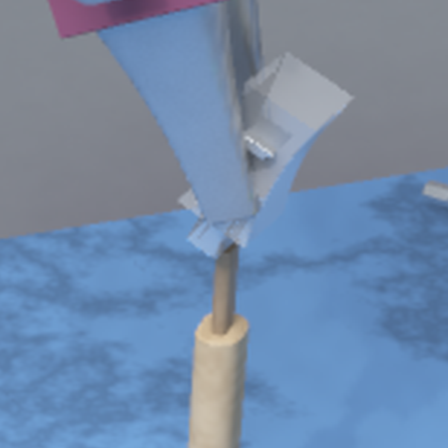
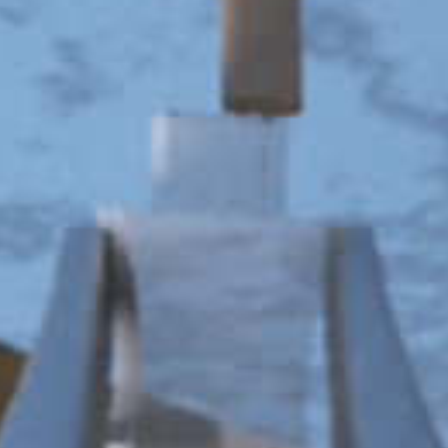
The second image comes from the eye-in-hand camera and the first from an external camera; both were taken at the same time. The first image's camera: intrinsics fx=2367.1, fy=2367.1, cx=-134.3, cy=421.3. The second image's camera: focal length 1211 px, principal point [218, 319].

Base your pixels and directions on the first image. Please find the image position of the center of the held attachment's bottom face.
[211, 239]
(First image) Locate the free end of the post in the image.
[228, 243]
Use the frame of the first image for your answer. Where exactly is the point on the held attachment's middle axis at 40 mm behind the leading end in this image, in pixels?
[284, 117]
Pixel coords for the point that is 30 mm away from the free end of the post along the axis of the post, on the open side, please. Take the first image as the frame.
[235, 137]
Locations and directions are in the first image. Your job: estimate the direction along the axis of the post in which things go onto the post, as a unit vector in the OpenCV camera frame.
[0.02, 0.85, 0.53]
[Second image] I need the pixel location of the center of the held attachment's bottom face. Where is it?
[220, 117]
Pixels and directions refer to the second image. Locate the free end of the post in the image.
[262, 107]
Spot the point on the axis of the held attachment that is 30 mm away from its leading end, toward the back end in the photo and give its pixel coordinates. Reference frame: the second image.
[208, 375]
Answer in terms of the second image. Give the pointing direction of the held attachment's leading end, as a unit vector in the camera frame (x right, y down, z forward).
[0.05, -1.00, -0.08]
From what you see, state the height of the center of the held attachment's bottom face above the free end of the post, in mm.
3.3 mm
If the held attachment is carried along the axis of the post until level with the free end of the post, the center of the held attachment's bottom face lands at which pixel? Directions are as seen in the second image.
[220, 92]
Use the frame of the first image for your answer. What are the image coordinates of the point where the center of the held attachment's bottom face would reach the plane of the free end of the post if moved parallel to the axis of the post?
[210, 250]
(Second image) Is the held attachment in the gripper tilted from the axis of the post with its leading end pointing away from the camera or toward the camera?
toward
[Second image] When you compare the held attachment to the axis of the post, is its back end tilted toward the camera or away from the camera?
away
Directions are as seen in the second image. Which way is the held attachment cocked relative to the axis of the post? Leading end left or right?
right
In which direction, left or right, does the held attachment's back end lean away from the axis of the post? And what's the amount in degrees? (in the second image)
left, 3°
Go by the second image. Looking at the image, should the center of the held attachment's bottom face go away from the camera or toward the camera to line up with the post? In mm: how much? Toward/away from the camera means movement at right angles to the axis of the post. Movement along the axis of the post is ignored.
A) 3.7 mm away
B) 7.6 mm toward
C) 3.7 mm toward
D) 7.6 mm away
A
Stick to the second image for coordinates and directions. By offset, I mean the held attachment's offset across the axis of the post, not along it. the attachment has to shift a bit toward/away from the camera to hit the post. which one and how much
away, 3.7 mm
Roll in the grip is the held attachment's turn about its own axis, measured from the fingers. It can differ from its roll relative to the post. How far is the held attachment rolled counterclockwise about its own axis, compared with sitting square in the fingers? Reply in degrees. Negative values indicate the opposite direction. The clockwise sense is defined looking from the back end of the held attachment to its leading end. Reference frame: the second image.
-14
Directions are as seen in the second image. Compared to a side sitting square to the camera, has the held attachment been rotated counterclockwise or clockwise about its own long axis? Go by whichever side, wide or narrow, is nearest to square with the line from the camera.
clockwise
